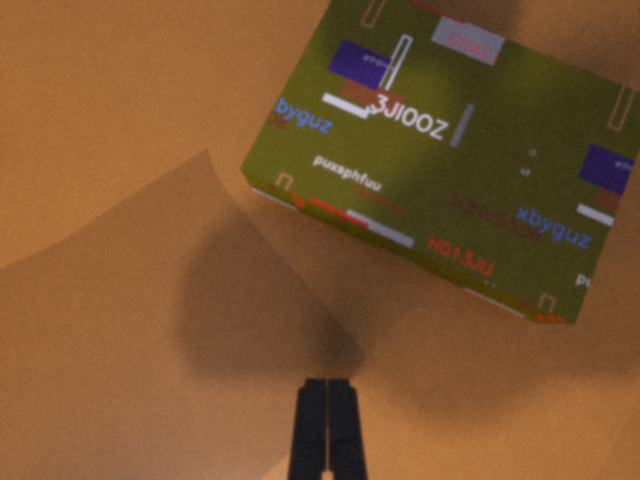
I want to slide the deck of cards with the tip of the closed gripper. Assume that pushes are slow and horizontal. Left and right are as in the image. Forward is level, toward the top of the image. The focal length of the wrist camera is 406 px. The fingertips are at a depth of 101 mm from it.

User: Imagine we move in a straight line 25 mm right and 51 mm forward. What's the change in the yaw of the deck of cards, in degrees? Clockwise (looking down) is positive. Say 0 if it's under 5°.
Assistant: 0

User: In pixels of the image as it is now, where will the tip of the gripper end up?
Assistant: [418, 197]

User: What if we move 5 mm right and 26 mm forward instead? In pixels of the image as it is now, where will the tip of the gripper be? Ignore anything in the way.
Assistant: [347, 287]

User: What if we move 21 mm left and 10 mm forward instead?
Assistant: [245, 352]

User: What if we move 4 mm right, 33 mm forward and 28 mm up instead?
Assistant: [345, 243]
